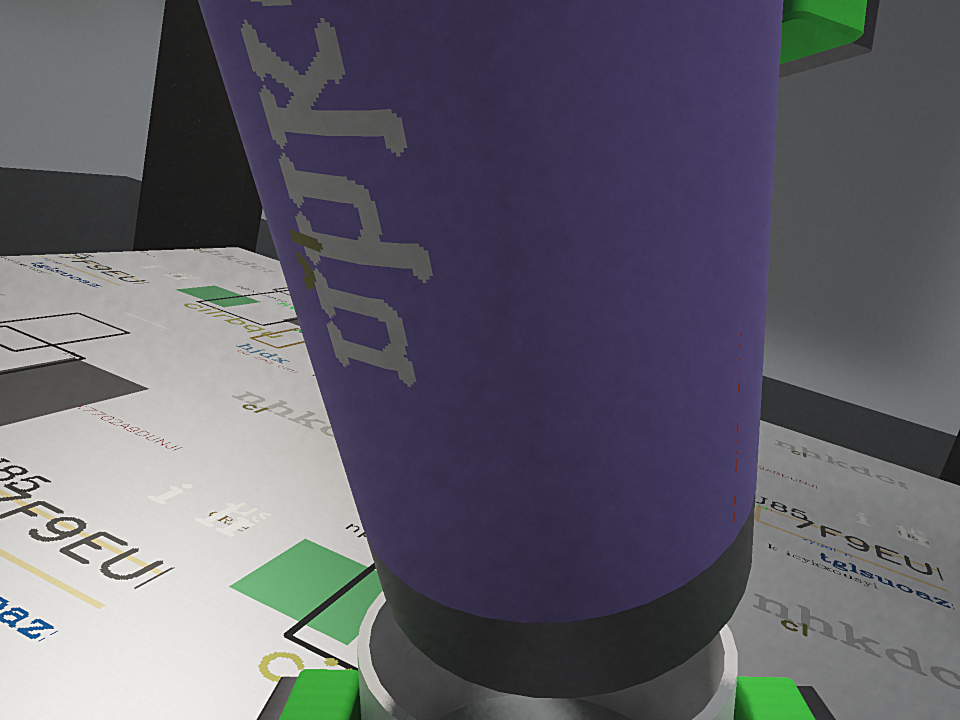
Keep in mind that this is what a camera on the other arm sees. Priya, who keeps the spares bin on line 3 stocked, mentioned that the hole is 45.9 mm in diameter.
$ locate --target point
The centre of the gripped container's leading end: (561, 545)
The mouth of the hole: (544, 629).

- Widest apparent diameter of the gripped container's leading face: 333 px
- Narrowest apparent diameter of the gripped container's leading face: 249 px
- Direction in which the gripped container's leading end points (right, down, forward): [0.14, 0.83, 0.54]
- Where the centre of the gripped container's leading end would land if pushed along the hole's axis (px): (559, 644)
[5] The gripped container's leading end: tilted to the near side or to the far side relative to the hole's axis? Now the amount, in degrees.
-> Far side, 18°
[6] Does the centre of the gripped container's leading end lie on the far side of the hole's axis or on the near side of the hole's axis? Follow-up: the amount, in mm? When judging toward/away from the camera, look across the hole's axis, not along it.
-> Near side, 3 mm
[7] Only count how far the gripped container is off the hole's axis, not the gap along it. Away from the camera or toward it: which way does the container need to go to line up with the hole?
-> away
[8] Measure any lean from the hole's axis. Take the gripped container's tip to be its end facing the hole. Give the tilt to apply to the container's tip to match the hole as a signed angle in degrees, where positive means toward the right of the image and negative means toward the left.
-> -6°
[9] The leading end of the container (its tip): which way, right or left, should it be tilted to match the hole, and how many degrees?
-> Left, 6°
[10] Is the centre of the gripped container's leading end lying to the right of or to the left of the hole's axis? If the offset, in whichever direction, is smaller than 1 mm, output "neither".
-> Right
